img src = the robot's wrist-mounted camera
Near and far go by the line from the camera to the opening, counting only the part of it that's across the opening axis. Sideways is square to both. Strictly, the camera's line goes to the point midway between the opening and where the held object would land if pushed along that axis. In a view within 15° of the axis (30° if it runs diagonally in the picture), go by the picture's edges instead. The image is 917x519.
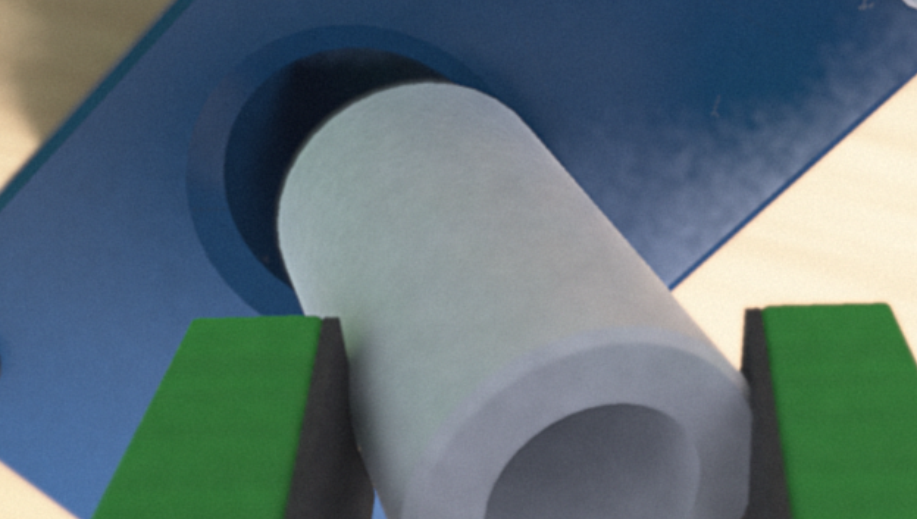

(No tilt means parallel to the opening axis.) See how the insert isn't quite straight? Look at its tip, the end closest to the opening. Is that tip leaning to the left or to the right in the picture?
Left
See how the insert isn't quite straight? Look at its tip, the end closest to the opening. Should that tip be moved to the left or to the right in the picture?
Right
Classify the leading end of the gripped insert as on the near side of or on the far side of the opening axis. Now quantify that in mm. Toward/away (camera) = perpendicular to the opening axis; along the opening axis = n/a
2.0 mm to the near side
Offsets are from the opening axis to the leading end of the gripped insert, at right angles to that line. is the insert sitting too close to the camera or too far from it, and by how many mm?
too close to the camera, 2.0 mm
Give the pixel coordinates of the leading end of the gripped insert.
(419, 215)
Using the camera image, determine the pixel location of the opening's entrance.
(360, 195)
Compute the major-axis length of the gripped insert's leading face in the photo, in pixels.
280
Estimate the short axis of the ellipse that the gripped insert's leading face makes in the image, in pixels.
243
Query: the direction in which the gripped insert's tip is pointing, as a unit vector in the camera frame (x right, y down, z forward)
[-0.38, -0.45, 0.81]
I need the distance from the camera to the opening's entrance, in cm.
9.4 cm
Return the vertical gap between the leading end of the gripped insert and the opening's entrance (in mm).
4.5
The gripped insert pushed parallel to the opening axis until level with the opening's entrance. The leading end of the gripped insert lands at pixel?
(427, 191)
